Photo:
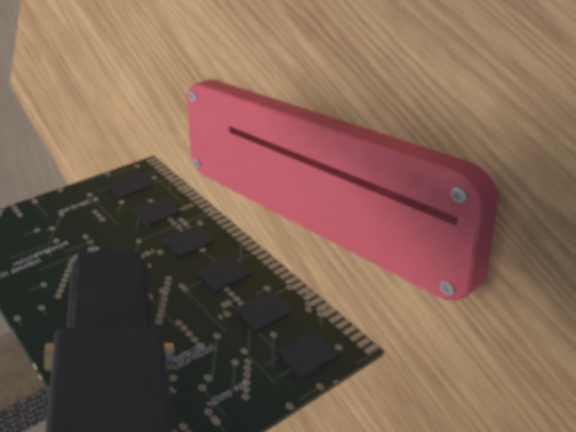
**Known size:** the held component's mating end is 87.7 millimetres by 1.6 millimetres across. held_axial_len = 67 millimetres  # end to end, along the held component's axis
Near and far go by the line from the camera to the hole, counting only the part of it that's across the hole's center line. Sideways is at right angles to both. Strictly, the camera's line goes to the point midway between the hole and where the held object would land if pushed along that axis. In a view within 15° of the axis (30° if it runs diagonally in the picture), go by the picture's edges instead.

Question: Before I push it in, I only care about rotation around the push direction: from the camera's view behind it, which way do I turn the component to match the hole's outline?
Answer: Counterclockwise
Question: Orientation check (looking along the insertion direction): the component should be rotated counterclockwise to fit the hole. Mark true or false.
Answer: True
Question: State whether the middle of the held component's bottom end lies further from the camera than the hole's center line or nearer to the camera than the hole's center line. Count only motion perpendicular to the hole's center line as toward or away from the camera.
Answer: nearer
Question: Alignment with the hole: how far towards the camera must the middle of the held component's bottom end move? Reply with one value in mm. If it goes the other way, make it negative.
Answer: -11.2
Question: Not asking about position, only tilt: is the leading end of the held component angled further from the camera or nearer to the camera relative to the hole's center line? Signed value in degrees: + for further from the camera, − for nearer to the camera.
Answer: 1
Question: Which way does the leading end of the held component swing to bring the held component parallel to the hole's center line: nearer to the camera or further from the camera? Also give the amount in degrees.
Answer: 1° nearer
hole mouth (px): [323, 167]
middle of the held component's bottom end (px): [248, 237]
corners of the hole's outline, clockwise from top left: [230, 126], [454, 215], [453, 224], [230, 133]
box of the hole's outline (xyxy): [230, 126, 454, 224]
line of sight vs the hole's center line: 47°
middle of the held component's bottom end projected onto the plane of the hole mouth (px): [361, 182]
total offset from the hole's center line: 14.5 mm
